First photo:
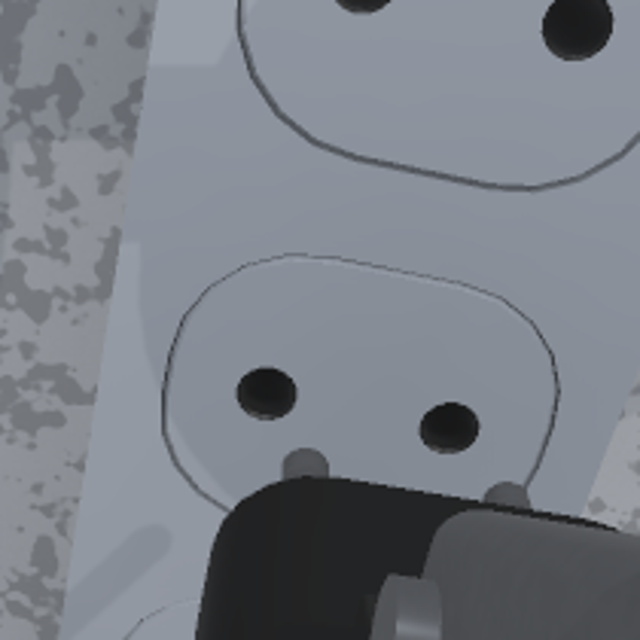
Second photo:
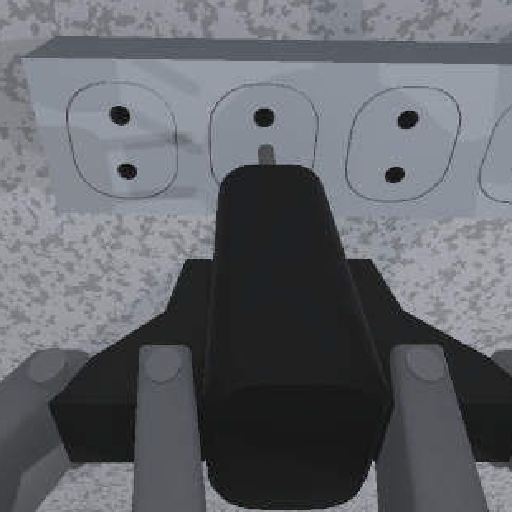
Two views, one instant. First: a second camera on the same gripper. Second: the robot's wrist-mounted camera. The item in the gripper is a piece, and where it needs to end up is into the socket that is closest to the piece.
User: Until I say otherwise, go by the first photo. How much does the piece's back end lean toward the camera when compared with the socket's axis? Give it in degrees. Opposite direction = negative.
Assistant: 0
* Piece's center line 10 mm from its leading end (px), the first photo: (414, 546)
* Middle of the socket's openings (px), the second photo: (262, 146)
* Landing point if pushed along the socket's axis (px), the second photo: (262, 158)
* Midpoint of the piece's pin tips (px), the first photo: (405, 481)
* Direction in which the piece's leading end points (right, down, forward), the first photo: [0.00, -0.47, 0.88]
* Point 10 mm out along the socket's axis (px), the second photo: (264, 164)

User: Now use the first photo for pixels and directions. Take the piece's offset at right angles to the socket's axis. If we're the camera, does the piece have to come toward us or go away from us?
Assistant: toward us

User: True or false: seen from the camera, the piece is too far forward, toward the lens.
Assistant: False
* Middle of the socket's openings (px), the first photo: (358, 411)
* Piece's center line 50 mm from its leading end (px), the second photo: (281, 348)
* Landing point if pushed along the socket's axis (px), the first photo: (397, 417)
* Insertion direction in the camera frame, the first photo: [0.00, -0.47, 0.88]
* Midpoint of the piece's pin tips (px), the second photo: (264, 180)
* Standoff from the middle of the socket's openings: 11.9 mm
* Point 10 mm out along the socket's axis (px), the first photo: (362, 464)
